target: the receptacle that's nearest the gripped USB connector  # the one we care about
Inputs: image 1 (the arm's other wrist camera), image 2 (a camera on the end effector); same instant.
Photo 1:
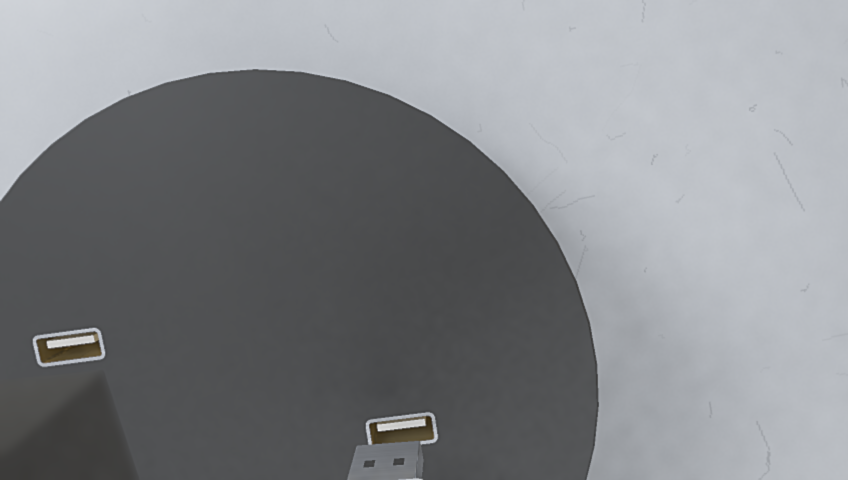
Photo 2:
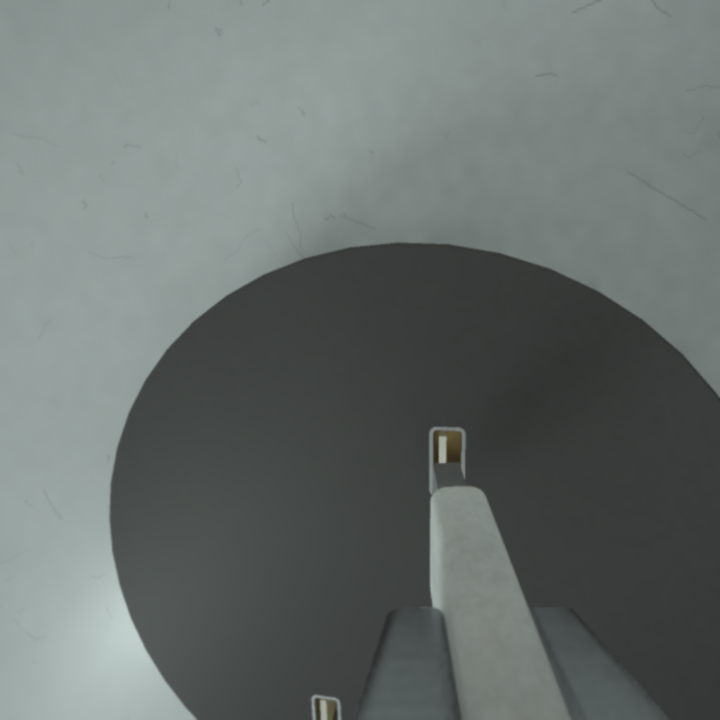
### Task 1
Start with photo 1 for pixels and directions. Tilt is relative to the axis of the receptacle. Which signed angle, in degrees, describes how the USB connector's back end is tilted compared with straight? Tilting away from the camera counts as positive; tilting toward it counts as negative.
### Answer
+10°
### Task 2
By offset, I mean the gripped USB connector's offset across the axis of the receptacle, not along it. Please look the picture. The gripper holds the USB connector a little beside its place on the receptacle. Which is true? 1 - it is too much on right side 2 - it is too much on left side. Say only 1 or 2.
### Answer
2
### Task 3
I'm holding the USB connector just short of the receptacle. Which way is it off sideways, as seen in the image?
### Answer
Left.
